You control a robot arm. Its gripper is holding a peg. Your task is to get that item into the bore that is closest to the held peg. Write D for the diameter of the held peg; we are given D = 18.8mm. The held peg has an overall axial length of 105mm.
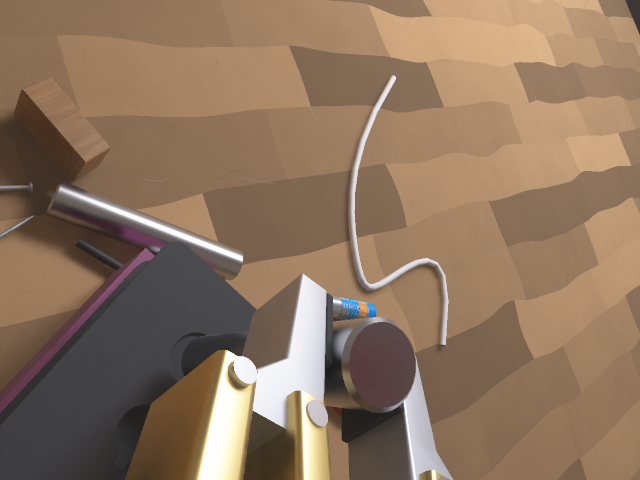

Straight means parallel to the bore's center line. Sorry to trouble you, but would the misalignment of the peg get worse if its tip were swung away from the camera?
Yes
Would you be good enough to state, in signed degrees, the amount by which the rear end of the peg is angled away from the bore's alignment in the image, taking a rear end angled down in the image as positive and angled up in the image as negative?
+5°
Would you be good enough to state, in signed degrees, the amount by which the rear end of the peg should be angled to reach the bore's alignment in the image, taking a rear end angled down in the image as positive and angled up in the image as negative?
-5°
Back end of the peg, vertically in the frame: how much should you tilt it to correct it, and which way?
5°, up
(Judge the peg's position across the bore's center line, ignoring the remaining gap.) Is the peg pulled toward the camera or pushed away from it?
pulled
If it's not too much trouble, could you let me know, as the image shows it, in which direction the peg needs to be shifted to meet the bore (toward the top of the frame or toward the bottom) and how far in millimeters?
Toward the top of the frame, 1.2 mm
